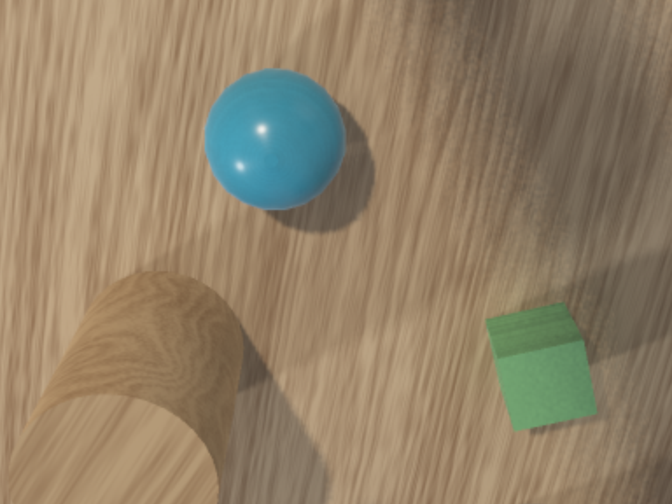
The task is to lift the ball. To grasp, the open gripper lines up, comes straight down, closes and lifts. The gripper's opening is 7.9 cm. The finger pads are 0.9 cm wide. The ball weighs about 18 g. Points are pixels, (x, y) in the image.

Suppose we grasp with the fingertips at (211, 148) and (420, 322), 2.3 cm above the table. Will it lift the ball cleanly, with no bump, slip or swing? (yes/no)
no
